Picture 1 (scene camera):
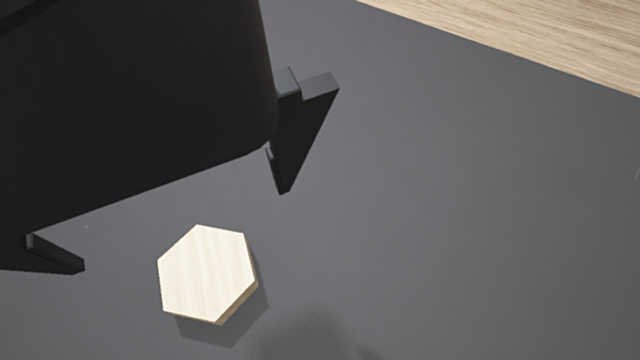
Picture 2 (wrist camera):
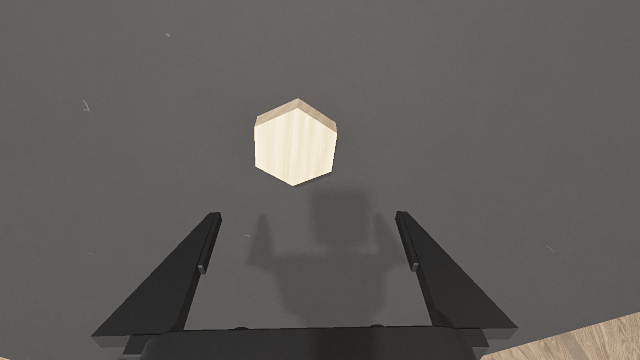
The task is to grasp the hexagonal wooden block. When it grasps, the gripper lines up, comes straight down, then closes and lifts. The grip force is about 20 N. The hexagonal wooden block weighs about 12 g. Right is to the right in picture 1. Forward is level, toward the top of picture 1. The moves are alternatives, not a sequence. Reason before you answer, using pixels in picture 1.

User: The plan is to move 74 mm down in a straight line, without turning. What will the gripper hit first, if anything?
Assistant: Path of the gripper's tip: [185, 226] to [231, 275]
Height above the table: 63 mm to -10 mm
After 63 mm, a finger hits the table at [293, 239].
Answer: The table

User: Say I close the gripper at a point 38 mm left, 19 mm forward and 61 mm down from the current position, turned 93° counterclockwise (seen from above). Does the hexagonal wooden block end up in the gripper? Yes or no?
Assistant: Open fingertips: [146, 182] and [180, 297]
Their height above the table: 2 mm
Way in: a finger hits the hexagonal wooden block at [177, 291].
Answer: No

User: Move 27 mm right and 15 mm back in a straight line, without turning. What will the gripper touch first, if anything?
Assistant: Path of the gripper's tip: [185, 226] to [252, 266]
Height above the table: 63 mm to 63 mm
Nothing is in the way.
Answer: Nothing

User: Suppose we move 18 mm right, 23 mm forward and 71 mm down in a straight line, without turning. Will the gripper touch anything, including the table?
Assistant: Path of the gripper's tip: [185, 226] to [266, 235]
Height above the table: 63 mm to -8 mm
After 55 mm, a finger hits the hexagonal wooden block at [179, 265].
Answer: Yes

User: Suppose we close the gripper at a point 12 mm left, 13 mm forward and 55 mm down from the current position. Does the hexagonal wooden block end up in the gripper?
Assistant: Open fingertips: [132, 269] and [269, 215]
Their height above the table: 9 mm
Way in: clear.
The fingers overlap it by 4 mm from their tips.
They meet a corner or a slope.
That's too steep for friction to hold.
Answer: No.
